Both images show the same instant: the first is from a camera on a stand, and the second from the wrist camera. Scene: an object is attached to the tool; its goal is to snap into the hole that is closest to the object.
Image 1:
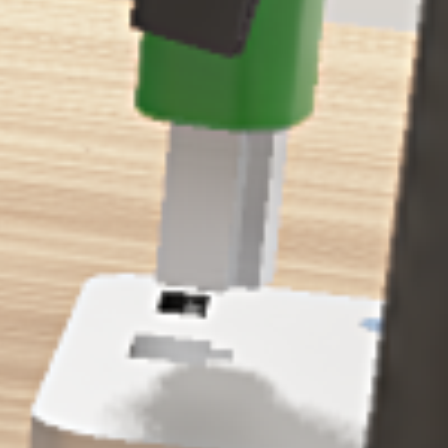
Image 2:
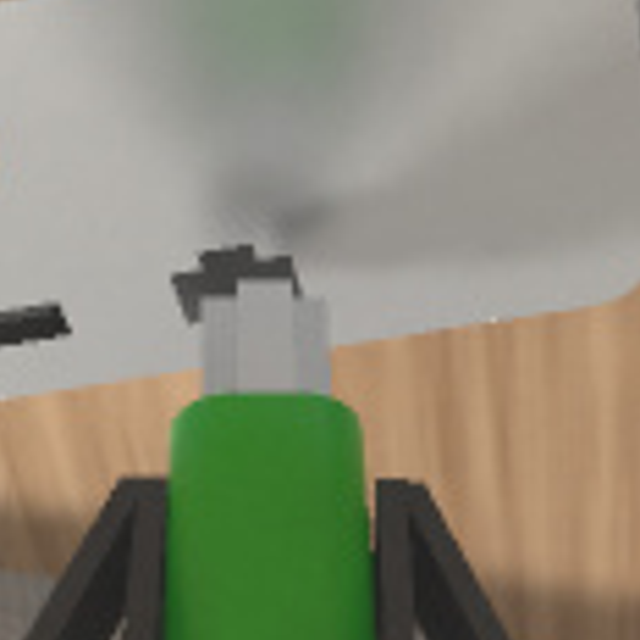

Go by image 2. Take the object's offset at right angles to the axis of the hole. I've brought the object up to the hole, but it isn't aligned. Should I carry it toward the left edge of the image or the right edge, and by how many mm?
The left edge, 2.6 mm

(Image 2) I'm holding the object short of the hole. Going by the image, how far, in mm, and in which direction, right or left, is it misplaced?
2.6 mm, right

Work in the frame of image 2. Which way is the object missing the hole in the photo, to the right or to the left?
It's missing it to the right.

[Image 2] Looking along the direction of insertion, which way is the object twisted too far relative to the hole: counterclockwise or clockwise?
clockwise

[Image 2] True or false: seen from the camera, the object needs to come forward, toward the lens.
False

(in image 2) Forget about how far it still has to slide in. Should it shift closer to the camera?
No
